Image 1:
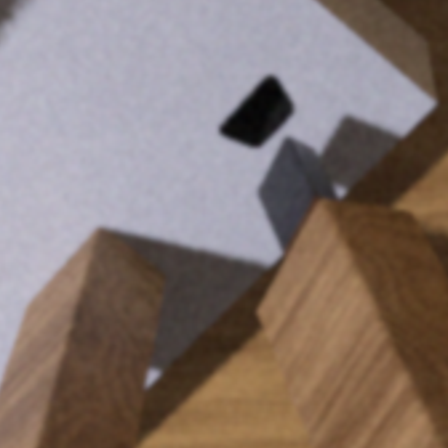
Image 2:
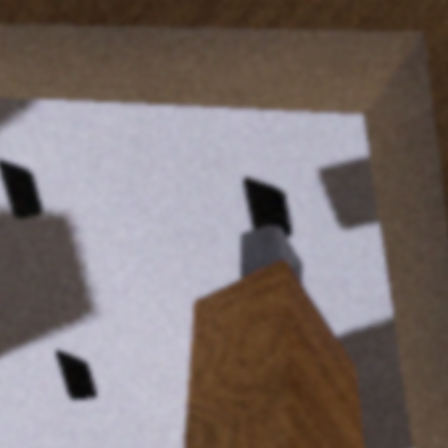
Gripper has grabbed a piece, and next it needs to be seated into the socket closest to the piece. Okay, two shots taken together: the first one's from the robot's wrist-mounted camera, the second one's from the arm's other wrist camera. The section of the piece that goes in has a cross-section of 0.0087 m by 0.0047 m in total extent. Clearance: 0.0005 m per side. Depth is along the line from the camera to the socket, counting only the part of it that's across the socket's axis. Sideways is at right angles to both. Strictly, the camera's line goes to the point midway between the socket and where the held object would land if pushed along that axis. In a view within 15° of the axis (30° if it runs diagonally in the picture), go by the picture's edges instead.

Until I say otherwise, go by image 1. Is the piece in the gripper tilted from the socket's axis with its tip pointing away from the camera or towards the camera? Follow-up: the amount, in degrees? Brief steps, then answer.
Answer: Tip at [287, 167]
30 mm back along its center line: [374, 351]
If it were straight, that would be at [281, 293]
The difference has a component of 66.7 px away from the camera
At about 8.73 px/mm, that's 66.7 / 8.73 = 7.6 mm
Its rear end leans asin(7.6 / 30) = 15° that way, so its tip points towards the camera
Answer: towards, 15°
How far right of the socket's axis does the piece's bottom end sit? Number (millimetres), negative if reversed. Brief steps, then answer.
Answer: Tip at [287, 167], socket at [260, 116]
Gap along the axis ≈ 8.4 mm
Pushed straight in, it lands at [288, 138]
Its miss has a component of 30.2 px right
Scale that way ≈ 8.51 px/mm
Offset = 30.2 / 8.51 = 3.5 mm
Answer: 3.5
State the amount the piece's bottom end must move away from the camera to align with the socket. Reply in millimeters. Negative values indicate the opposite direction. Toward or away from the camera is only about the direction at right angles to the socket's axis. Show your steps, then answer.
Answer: Image 1: tip at [287, 167], socket at [260, 116]
Image 2: tip at [274, 251], socket at [268, 211]
Let g be the gap along the axis, d the offset away from image 1's camera, and s the offset to the right in image 1
s ≈ 3.6 mm
In image 1 it looks 5.5 mm out along the axis: 0.37 g + 0.93 d - 0.03 s = 5.5
In image 2 it looks 3.4 mm out along the axis: 0.66 g + 0.15 d - 0.73 s = 3.4
Solving: g = 8.5 mm, d = 2.6 mm
Answer: -2.6
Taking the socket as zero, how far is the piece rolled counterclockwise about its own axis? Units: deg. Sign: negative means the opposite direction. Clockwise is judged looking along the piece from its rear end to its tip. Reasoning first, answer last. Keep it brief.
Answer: Across its tip, its midline runs from [269, 164] to [305, 169]
Matched to the socket, that would run from [273, 159] to [301, 174]
So it's rolled about 19° counterclockwise
Answer: 19
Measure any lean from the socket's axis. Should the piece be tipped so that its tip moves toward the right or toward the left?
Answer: Its tip should move toward the right.
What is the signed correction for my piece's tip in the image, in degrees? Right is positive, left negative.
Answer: 19°
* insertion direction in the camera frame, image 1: [0.17, -0.57, 0.80]
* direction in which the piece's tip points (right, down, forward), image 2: [0.03, -0.51, 0.86]
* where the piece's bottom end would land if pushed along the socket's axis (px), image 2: [301, 213]
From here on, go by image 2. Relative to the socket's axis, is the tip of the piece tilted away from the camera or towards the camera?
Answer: away
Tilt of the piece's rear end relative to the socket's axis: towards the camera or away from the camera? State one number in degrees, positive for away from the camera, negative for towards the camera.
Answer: -16
